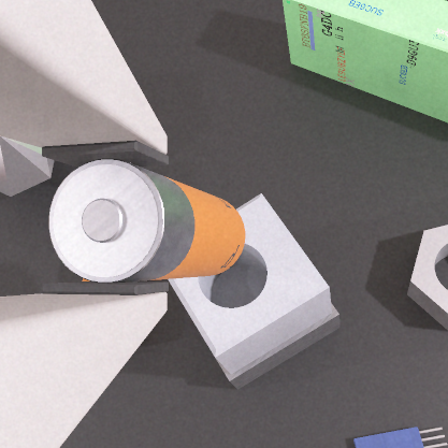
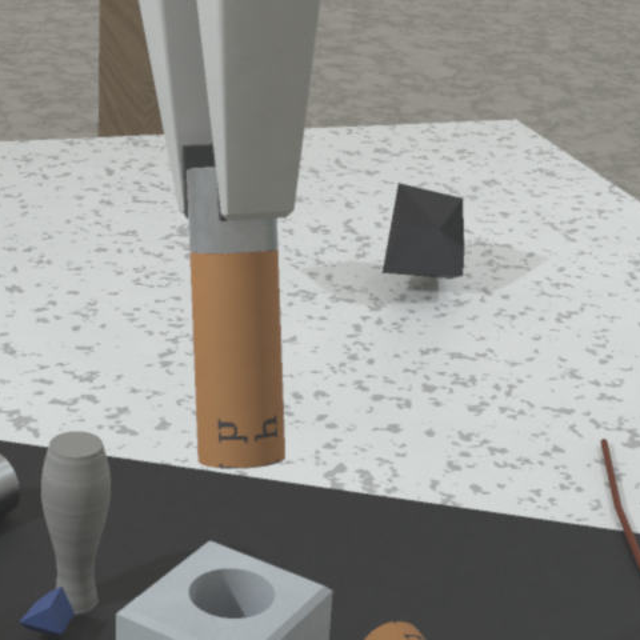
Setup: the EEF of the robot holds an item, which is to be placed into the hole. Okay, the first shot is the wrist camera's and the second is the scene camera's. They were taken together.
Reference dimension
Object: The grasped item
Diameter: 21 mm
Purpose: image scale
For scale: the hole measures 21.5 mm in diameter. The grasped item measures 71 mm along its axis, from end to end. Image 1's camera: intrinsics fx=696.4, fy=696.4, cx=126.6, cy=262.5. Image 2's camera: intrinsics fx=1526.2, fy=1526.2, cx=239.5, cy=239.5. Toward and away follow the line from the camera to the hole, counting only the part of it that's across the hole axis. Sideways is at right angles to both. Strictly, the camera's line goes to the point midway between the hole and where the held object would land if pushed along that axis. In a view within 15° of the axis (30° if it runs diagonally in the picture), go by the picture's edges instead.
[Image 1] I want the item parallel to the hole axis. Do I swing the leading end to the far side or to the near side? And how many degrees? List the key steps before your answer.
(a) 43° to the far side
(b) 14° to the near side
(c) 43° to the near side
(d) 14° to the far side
Leading end at (205, 236)
50 mm back along its center line: (143, 226)
If it were straight, that would be at (157, 148)
The difference has a component of 55.6 px to the near side
At about 4.51 px/mm, that's 55.6 / 4.51 = 12.3 mm
Its top leans asin(12.3 / 50) = 14° that way, so its leading end points to the far side
Answer: b
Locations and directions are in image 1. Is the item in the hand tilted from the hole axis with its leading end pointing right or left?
Right
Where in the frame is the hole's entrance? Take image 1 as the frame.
(232, 274)
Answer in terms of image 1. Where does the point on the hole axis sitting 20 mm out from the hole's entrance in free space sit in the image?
(221, 253)
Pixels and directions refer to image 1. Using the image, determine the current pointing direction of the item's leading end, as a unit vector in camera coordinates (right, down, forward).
[0.35, 0.00, 0.94]
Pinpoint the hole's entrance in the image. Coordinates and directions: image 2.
(231, 592)
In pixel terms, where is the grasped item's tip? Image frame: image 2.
(241, 460)
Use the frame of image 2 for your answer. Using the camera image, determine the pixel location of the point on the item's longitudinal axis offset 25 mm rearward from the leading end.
(237, 356)
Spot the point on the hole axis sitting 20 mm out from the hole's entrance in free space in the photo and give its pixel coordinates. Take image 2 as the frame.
(235, 522)
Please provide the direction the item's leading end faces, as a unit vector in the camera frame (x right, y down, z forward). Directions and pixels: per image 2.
[0.04, 1.00, 0.06]
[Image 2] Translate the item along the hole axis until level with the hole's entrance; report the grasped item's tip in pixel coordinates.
(235, 590)
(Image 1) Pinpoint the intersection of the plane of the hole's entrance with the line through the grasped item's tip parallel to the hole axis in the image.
(228, 276)
